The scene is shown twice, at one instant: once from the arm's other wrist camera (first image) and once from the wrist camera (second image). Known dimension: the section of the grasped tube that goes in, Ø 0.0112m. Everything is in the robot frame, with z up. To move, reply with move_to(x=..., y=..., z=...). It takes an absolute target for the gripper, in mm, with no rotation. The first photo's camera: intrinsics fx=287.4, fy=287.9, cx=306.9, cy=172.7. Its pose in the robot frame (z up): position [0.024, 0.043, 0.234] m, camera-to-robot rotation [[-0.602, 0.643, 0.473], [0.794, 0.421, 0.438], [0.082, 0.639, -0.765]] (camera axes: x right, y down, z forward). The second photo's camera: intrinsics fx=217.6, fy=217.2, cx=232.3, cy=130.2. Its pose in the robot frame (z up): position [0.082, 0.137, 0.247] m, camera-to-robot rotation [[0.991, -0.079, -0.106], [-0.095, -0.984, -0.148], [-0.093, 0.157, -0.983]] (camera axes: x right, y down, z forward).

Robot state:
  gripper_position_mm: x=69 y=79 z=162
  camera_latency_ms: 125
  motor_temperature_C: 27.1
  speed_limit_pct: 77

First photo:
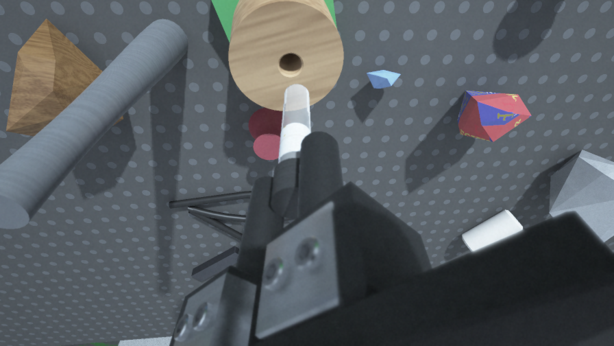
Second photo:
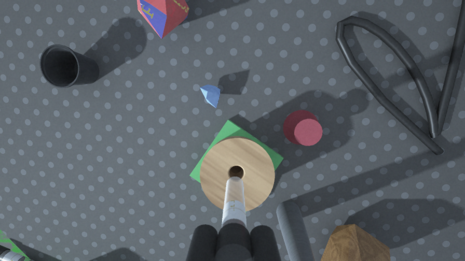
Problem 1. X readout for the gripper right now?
69
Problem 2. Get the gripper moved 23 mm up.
move_to(x=69, y=79, z=185)
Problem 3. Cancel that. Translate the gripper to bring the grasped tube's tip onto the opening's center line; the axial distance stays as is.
move_to(x=71, y=80, z=162)
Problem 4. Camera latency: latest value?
125 ms
